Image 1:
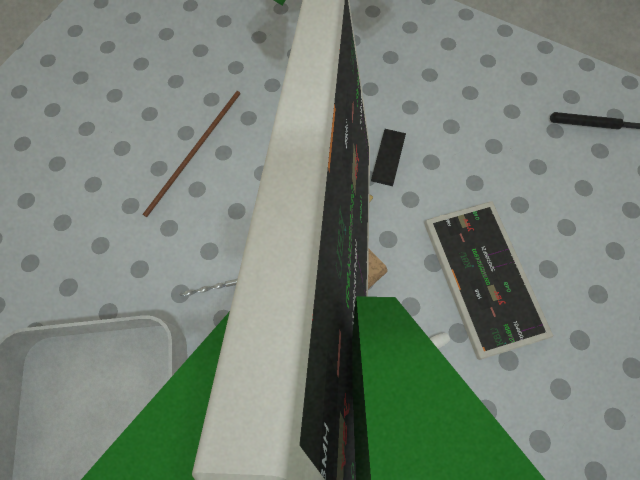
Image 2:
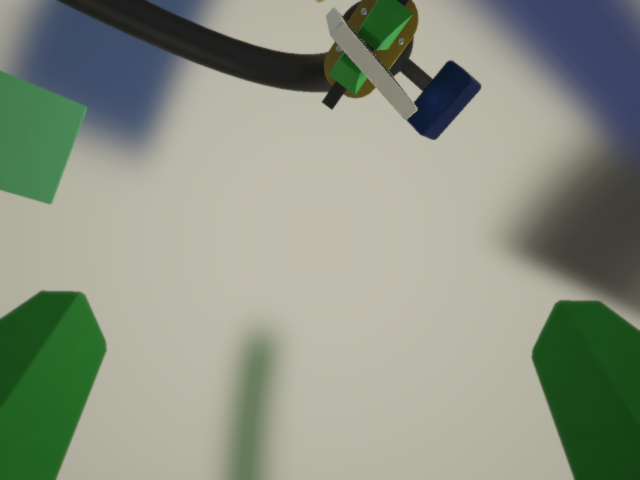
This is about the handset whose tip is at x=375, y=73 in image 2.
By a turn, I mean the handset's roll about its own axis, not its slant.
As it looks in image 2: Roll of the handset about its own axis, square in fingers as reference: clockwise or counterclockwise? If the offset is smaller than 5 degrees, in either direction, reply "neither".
clockwise

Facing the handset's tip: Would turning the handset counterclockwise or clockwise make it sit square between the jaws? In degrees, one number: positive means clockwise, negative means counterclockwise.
-12
